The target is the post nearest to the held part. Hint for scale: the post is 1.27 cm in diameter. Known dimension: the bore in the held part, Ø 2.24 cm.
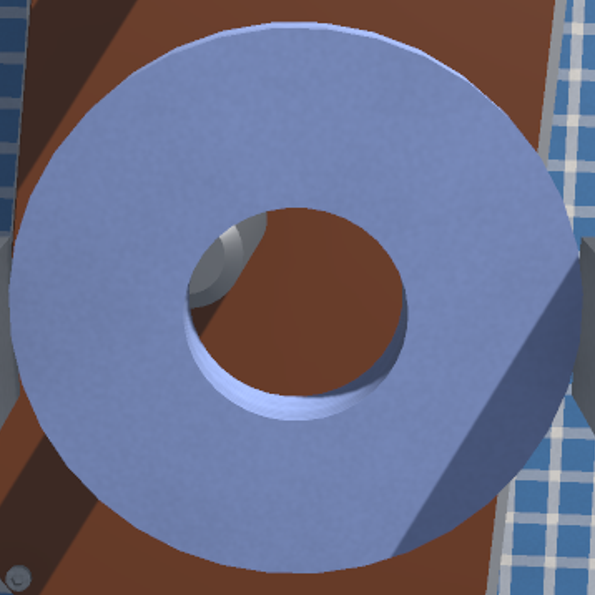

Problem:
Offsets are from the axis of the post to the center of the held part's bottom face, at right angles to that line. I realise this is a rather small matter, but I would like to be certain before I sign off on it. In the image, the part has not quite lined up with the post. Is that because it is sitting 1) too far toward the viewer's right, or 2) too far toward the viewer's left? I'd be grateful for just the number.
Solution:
1
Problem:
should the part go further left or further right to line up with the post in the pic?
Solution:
further left
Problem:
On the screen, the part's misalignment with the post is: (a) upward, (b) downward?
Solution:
(b) downward
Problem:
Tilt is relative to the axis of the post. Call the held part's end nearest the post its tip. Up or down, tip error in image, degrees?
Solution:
Up 9°
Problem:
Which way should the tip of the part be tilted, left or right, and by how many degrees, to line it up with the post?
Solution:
Right, 2 degrees
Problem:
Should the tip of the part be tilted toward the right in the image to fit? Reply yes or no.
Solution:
yes
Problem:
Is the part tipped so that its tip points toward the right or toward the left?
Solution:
Its tip points toward the left.
